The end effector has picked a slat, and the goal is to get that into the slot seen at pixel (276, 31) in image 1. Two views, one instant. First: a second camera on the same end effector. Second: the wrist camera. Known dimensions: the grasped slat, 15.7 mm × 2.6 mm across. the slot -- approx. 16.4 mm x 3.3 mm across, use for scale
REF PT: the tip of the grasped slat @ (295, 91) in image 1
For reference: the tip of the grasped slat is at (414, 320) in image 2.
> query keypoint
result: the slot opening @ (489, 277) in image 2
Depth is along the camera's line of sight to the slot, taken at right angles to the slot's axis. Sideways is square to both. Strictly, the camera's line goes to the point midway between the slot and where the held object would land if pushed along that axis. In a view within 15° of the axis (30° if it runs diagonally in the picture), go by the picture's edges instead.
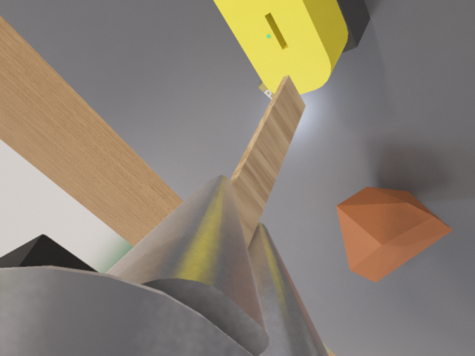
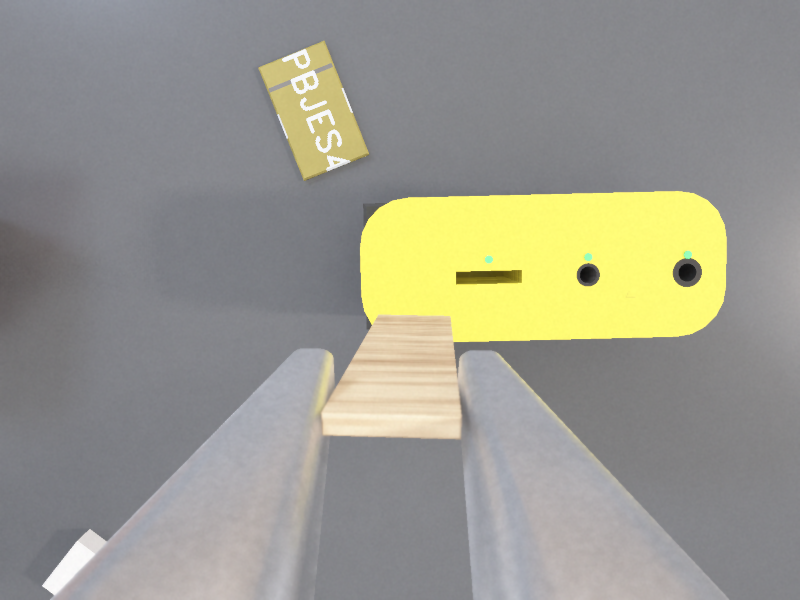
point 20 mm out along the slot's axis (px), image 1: (258, 54)
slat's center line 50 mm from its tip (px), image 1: (252, 184)
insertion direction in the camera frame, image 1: [0.44, -0.72, 0.54]
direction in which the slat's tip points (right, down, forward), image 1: [0.38, -0.76, 0.53]
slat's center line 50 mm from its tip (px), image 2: (402, 375)
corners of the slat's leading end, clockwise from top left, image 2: (378, 314), (450, 315), (450, 327), (378, 326)
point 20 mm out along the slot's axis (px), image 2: (500, 282)
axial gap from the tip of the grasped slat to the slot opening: 22.1 mm
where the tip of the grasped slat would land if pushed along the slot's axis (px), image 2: (412, 310)
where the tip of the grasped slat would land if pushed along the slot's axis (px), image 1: (311, 63)
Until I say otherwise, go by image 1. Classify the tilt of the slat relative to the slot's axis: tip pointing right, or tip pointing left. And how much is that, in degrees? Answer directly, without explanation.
left, 4°
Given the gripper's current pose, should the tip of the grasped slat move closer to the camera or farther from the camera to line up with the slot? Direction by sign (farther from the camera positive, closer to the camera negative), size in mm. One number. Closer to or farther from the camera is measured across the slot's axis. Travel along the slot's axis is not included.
-2.1
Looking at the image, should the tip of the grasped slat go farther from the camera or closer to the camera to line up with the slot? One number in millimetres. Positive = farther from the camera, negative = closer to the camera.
-2.1
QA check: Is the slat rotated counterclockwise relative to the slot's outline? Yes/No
No
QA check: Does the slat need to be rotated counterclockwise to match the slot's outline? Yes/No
Yes
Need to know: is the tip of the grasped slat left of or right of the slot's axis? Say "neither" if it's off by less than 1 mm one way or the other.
right
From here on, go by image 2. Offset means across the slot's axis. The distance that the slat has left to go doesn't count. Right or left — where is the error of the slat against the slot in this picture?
Left
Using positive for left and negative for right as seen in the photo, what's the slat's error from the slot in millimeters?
+19.1 mm
